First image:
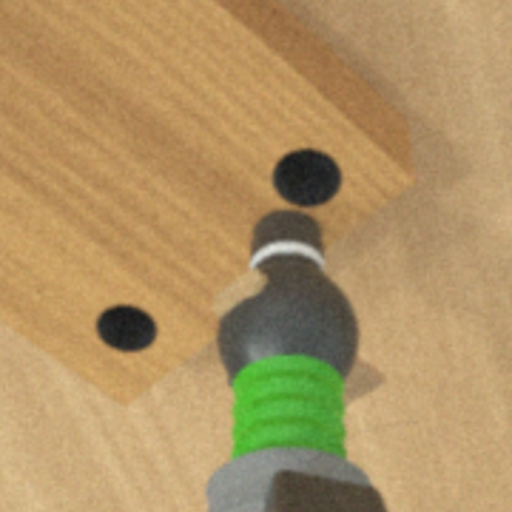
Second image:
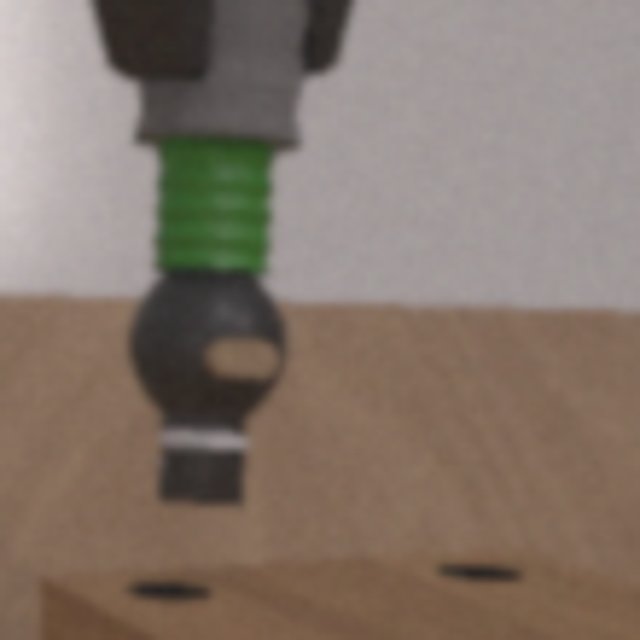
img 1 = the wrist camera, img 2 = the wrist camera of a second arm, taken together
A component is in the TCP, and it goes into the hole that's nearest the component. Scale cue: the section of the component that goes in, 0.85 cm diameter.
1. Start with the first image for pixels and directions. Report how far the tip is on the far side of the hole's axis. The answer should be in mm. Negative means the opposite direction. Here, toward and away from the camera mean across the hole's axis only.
+3

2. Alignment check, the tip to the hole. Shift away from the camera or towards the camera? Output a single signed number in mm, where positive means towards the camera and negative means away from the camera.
+3

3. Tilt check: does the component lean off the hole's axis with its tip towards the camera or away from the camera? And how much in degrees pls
Towards, 10.9 degrees

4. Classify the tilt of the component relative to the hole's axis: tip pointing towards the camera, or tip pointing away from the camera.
Towards

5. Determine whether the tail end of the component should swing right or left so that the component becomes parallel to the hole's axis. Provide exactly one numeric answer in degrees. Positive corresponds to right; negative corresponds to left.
-2.2

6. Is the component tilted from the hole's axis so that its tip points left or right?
Left
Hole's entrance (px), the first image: (307, 178)
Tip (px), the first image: (287, 233)
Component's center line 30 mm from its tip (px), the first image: (288, 442)
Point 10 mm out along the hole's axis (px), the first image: (306, 222)
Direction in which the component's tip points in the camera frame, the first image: [0.02, -0.85, 0.53]
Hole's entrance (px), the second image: (168, 591)
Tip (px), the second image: (200, 504)
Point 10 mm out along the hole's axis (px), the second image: (170, 492)
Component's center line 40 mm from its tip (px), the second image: (217, 107)
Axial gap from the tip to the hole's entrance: 9 mm
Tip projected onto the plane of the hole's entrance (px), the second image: (198, 589)
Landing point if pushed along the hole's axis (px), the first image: (288, 195)
